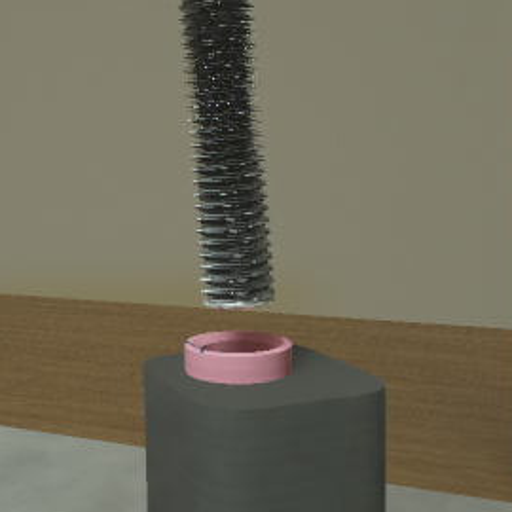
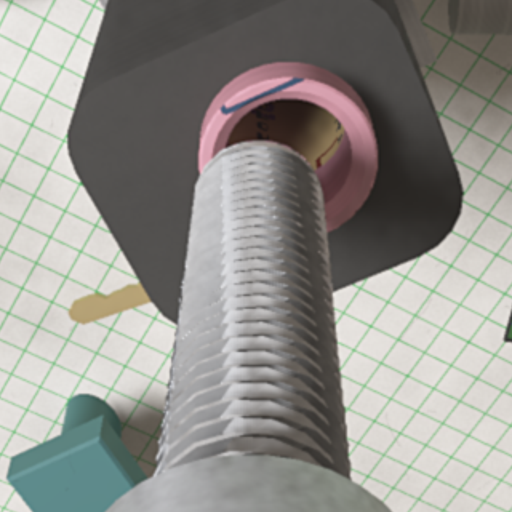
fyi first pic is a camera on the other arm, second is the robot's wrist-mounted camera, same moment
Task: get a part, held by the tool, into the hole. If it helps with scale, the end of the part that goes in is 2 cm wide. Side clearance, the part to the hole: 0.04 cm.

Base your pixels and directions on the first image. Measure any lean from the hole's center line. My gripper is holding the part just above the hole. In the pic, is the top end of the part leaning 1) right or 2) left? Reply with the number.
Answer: 2
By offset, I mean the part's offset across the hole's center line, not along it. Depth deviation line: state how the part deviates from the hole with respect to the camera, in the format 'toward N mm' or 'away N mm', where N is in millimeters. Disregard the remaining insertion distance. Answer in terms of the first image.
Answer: toward 4.9 mm
